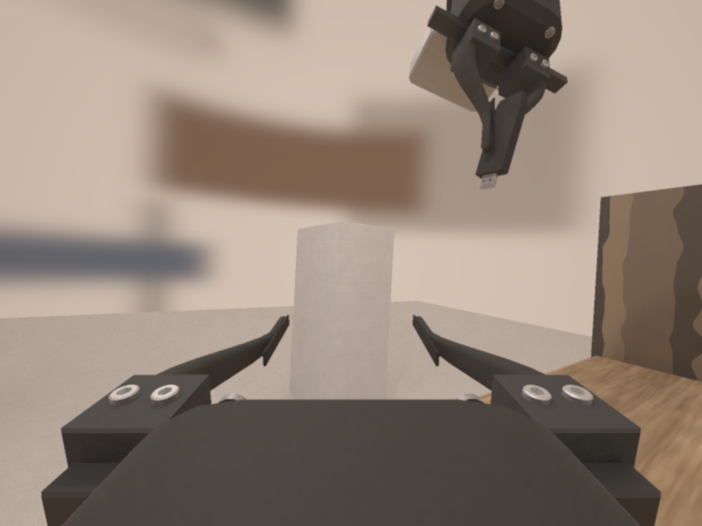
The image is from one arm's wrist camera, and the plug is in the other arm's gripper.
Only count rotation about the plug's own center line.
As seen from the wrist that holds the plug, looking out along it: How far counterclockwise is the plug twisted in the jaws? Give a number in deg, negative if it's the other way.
15
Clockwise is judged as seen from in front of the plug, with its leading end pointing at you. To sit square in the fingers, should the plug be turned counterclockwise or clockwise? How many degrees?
Counterclockwise, 15 degrees
